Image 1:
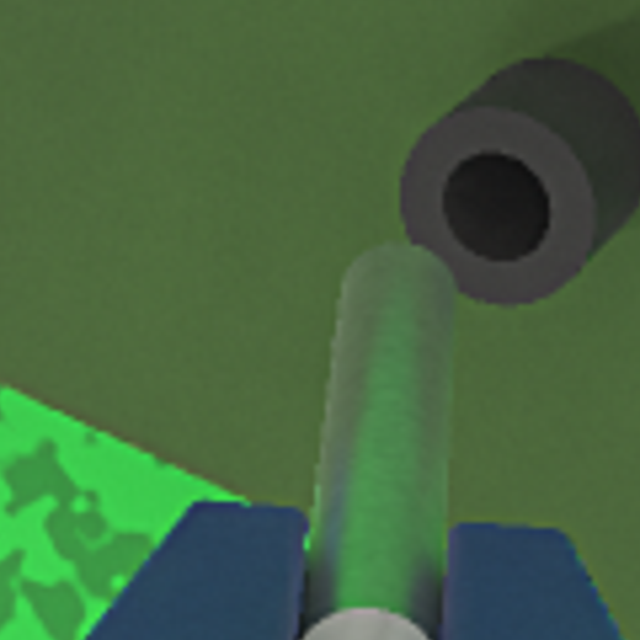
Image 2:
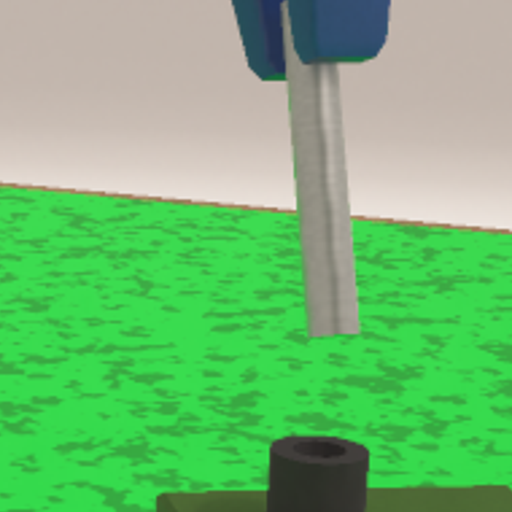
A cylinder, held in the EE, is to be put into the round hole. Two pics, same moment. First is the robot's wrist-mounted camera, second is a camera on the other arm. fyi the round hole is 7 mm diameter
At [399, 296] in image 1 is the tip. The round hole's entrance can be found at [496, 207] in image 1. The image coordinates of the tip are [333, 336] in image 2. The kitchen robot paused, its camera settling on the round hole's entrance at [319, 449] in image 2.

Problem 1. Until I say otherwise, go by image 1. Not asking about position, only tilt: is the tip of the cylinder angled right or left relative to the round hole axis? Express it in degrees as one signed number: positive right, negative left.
-19
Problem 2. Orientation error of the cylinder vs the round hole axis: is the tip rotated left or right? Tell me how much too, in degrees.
left, 19°
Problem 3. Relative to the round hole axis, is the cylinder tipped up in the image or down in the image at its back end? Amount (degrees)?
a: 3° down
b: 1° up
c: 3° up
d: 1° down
a
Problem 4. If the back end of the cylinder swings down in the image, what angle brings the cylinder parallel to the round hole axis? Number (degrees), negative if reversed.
-3
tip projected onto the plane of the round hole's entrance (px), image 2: [325, 450]
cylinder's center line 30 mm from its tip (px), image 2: [314, 101]
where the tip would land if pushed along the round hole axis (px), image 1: [487, 214]
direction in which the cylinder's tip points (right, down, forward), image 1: [0.00, -0.30, 0.95]
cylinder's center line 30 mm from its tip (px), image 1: [377, 541]
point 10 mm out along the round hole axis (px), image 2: [324, 374]
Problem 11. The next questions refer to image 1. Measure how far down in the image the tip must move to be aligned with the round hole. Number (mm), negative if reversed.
-0.5
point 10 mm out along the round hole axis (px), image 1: [439, 260]
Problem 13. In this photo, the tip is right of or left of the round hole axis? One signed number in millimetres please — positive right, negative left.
-0.6
